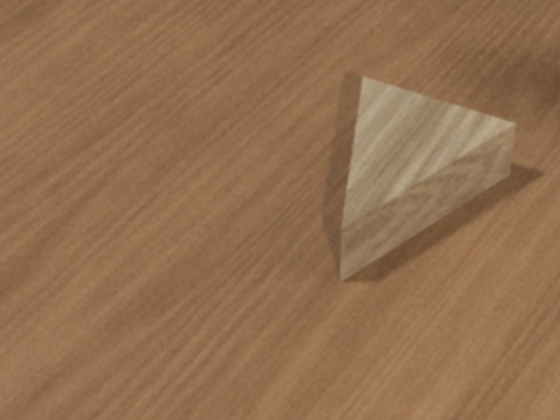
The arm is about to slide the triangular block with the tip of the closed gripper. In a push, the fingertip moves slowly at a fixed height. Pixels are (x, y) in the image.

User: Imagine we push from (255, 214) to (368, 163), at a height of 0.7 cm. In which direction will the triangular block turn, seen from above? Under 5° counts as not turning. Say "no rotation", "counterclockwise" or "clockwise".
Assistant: no rotation
